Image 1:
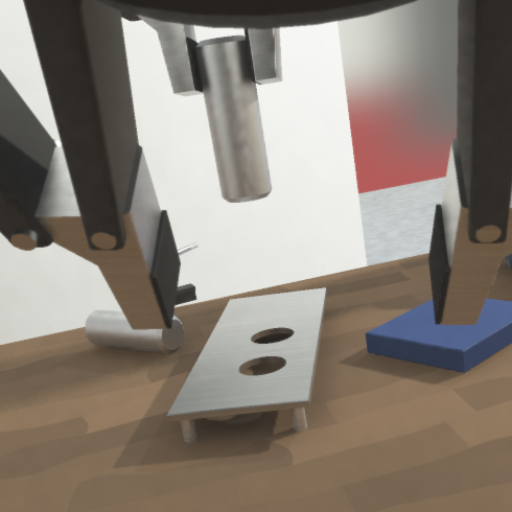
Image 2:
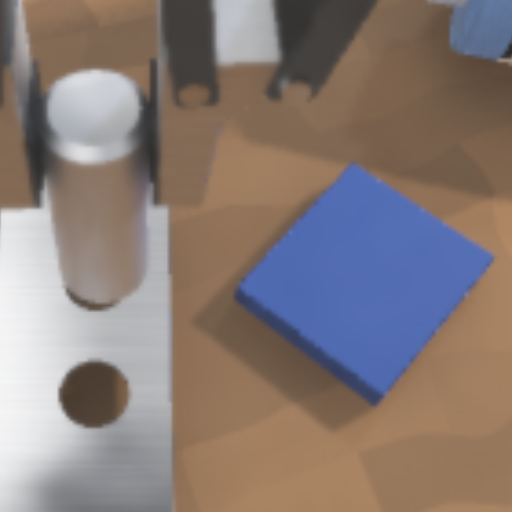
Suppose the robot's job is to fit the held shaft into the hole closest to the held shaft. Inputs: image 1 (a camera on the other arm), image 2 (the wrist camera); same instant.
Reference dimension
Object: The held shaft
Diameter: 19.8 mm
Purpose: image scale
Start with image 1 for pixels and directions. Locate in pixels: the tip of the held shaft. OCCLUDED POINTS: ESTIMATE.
x=247, y=198

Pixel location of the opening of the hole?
x=262, y=365

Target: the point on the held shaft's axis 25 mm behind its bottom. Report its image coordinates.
x=236, y=131

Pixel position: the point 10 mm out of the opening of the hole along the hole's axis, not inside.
x=258, y=343

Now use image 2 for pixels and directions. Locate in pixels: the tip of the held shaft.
x=103, y=267

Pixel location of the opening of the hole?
x=94, y=393

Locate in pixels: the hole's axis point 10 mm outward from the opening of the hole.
x=92, y=381

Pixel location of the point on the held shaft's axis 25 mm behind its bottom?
x=99, y=208

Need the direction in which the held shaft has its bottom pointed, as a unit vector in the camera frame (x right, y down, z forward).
[0.02, 0.48, 0.88]

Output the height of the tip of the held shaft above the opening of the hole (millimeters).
68.0

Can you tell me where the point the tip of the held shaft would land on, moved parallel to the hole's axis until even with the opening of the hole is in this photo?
x=113, y=375

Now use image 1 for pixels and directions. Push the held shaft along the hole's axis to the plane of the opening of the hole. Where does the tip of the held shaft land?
x=276, y=359

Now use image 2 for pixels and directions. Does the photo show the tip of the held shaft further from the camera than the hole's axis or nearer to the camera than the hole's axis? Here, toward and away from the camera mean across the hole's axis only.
further

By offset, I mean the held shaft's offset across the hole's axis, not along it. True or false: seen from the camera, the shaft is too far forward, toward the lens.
False

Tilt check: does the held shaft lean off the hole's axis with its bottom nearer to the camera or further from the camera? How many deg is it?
0°

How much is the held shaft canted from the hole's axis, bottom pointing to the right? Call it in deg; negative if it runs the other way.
-1

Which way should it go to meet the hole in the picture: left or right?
Left

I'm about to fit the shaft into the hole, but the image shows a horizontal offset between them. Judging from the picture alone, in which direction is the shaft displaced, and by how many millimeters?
Right, 6.0 mm.
